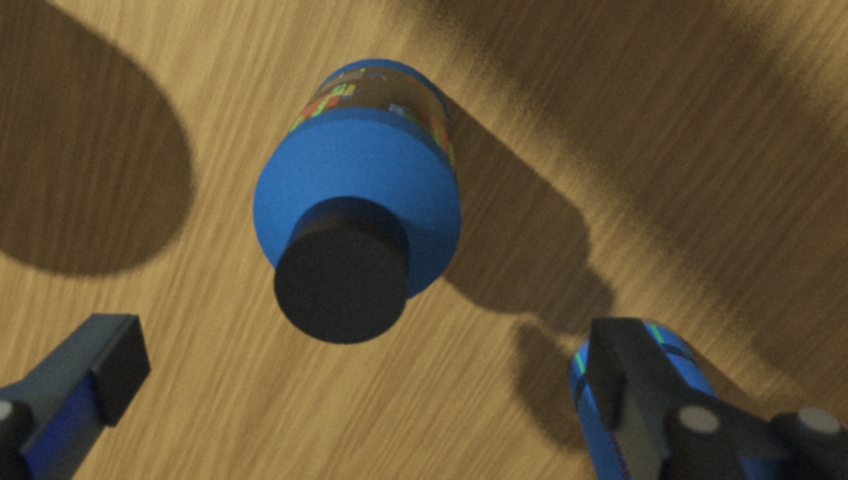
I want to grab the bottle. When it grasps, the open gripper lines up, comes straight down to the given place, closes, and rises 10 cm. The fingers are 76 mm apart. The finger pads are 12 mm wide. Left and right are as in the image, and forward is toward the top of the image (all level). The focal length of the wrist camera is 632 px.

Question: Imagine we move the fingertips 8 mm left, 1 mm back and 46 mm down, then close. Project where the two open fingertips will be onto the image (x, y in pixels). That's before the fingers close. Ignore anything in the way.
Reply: [191, 231] and [510, 233]

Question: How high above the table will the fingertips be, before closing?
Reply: 90 mm

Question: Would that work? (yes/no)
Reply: yes

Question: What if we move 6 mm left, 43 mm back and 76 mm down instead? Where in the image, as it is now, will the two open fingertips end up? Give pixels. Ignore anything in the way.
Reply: [252, 314] and [497, 315]

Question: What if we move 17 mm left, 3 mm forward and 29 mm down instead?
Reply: [116, 251] and [475, 253]

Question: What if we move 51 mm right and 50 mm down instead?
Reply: [437, 222] and [750, 224]

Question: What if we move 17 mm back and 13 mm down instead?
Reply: [188, 373] and [563, 376]

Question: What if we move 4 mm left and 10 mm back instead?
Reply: [135, 387] and [560, 390]

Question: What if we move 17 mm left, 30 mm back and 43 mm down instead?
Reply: [169, 339] and [467, 342]

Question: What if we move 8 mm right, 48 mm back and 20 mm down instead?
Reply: [253, 459] and [578, 462]
